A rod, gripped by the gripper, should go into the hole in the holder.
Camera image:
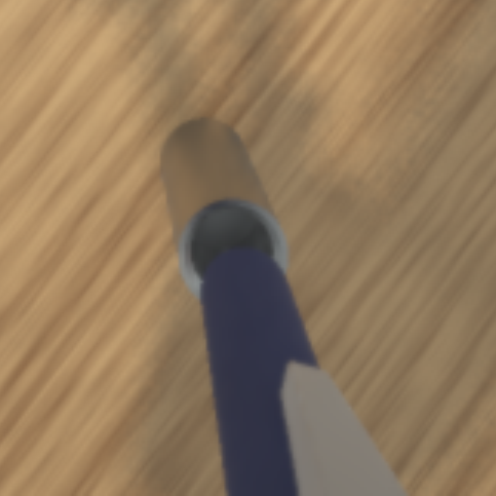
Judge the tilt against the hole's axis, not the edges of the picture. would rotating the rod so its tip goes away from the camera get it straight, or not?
no

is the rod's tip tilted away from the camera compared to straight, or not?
yes

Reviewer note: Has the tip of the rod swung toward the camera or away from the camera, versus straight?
The tip has swung 7° away from the camera.

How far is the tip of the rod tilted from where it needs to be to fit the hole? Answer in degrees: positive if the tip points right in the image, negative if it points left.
+2°

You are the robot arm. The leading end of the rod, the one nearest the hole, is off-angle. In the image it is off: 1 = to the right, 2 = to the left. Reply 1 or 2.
1
